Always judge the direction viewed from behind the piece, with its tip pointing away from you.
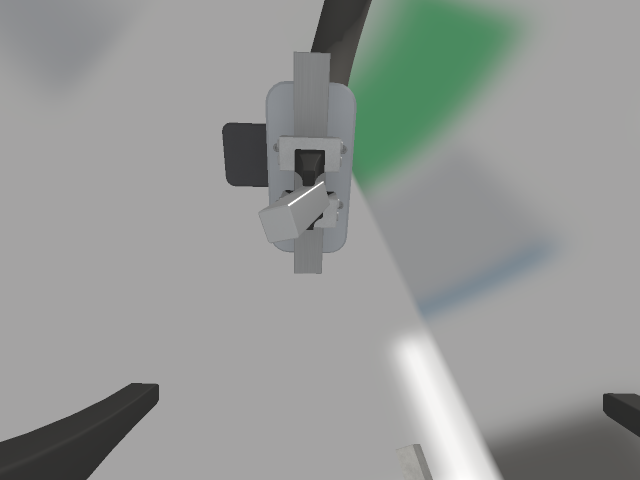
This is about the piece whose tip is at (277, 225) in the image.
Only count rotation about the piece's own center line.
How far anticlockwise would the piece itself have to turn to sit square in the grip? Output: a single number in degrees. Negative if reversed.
+18.6
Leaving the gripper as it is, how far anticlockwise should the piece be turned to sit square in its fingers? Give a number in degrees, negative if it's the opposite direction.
+18.6
